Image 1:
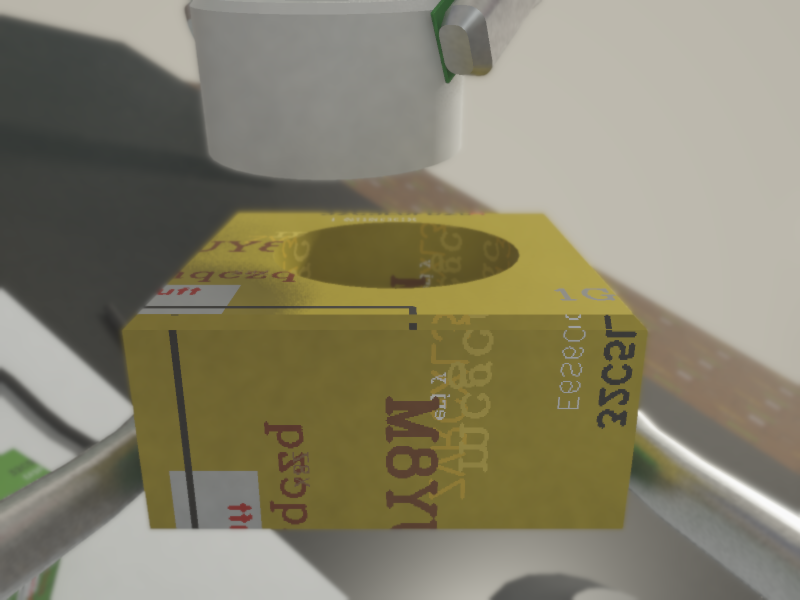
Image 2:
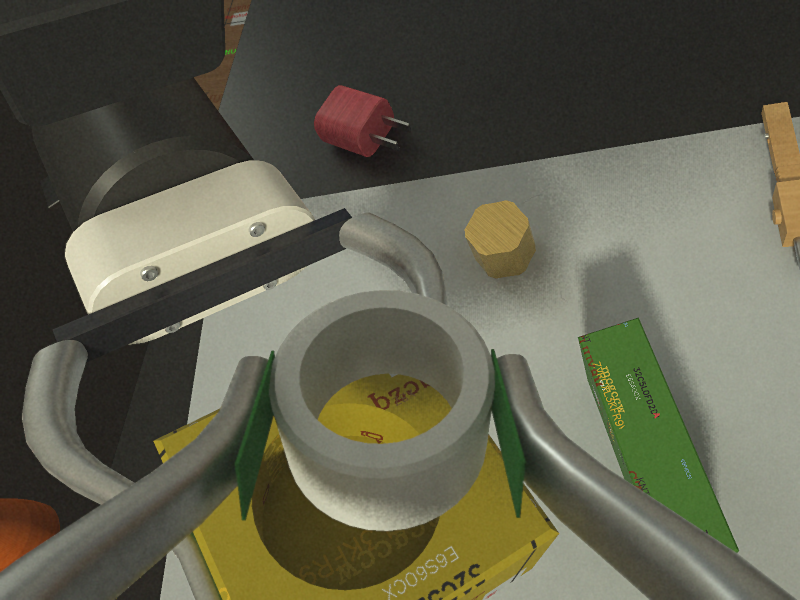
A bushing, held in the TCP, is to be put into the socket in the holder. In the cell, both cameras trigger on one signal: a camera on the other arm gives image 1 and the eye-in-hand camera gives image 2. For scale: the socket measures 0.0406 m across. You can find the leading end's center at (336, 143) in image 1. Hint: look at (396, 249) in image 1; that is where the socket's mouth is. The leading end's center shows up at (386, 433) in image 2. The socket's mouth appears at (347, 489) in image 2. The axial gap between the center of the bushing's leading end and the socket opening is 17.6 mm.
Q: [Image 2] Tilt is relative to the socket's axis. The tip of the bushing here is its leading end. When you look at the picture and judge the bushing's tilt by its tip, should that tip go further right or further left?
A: The tip should go further left.

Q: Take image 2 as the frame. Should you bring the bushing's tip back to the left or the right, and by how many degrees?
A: The left, 3°
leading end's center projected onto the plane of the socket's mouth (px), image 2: (384, 466)
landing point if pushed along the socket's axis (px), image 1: (339, 250)

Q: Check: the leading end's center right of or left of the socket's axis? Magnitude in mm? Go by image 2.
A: right, 7.9 mm

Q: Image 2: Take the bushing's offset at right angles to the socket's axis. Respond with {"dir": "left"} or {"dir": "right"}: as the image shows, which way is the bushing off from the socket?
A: {"dir": "right"}
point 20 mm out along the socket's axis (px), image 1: (396, 126)
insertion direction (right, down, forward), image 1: [0.00, 0.94, 0.33]
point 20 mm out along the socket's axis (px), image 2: (345, 453)

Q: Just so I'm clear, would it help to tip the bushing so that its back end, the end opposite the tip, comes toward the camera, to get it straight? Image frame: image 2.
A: Yes
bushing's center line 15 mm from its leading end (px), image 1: (332, 42)
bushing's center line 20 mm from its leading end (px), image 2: (381, 375)

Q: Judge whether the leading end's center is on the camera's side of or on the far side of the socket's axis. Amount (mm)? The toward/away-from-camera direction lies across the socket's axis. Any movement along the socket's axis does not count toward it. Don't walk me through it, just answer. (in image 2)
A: far side, 5.1 mm

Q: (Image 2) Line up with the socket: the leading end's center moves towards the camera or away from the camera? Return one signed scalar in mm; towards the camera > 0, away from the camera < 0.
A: 5.1
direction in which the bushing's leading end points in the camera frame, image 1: [0.00, 0.89, 0.45]

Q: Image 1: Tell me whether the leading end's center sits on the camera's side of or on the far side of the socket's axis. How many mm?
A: camera's side, 0.1 mm

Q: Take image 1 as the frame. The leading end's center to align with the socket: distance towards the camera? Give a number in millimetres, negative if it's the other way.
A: -0.1
